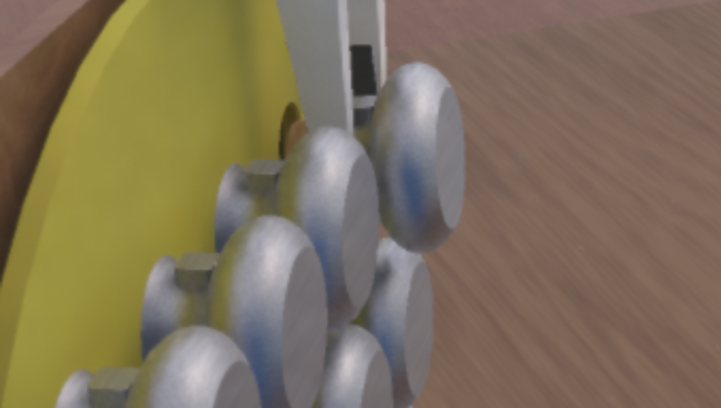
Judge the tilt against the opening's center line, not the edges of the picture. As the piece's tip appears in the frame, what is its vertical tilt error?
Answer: Tip tilted down

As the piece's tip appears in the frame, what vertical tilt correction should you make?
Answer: Tip tilted up

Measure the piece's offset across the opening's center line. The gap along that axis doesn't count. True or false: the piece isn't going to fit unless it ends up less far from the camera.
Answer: False

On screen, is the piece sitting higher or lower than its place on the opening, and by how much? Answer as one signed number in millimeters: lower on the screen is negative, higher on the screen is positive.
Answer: -4 mm

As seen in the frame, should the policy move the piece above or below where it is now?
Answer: Above

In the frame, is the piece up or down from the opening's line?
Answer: It's down from the line in the frame.
